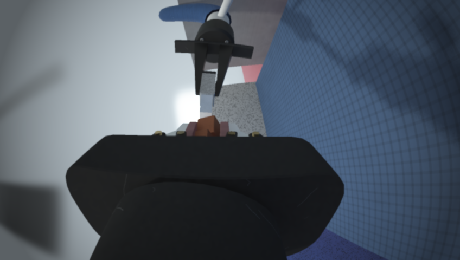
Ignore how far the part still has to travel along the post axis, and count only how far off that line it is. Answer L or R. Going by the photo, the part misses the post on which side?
R
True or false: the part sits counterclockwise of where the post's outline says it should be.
True.
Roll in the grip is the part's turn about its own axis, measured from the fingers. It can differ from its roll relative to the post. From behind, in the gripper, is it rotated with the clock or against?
against
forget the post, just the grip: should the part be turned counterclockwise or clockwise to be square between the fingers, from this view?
clockwise
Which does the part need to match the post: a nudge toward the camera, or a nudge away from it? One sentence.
It needs a nudge away from the camera.
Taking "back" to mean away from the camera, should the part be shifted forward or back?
back
